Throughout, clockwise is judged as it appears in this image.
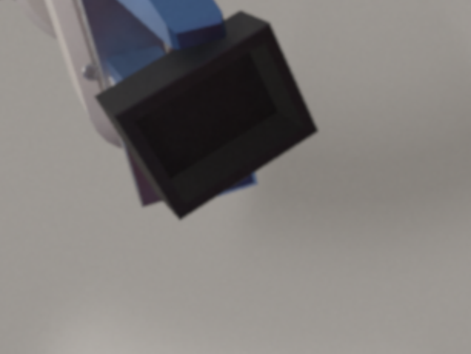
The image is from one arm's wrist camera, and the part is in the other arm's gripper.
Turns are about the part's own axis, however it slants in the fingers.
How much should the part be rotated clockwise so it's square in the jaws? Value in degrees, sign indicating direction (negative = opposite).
+15

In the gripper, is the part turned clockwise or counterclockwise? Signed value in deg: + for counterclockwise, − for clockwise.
+15
